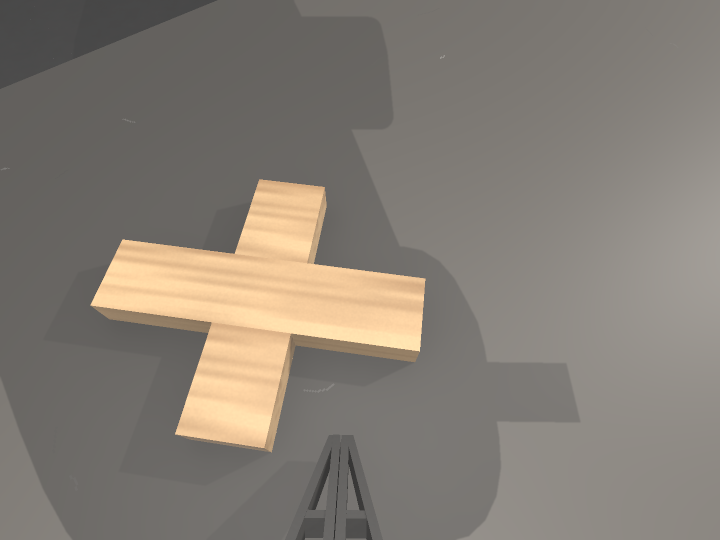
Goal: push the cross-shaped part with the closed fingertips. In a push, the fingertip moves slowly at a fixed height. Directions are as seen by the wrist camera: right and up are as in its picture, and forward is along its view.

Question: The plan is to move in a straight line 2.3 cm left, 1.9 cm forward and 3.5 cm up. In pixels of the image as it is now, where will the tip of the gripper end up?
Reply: (267, 298)

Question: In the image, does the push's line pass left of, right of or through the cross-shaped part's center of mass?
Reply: Through it

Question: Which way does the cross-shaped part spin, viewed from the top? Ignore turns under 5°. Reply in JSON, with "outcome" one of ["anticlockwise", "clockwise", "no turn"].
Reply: {"outcome": "no turn"}

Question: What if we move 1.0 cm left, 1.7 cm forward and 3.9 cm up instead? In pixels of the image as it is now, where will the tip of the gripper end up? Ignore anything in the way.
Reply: (308, 284)

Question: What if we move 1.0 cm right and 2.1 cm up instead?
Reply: (382, 359)
